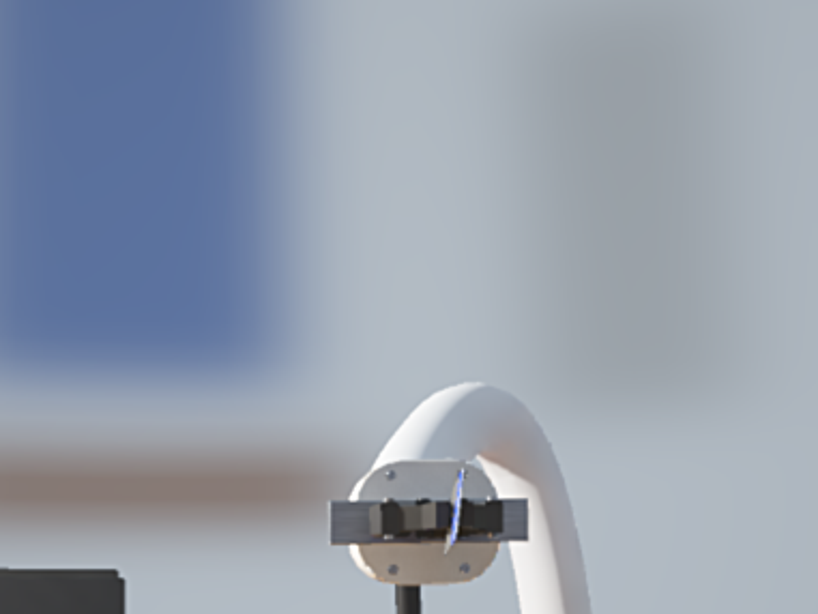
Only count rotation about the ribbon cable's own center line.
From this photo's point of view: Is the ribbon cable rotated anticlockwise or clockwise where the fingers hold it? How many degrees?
Clockwise, 10.1°

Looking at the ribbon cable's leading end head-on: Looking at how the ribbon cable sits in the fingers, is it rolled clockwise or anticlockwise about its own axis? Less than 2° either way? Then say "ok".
Clockwise

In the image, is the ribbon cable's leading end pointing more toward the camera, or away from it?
Toward

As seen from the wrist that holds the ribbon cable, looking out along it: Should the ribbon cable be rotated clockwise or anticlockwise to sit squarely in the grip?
Clockwise

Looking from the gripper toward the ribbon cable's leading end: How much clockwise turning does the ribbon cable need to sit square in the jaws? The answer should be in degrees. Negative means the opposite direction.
10.1
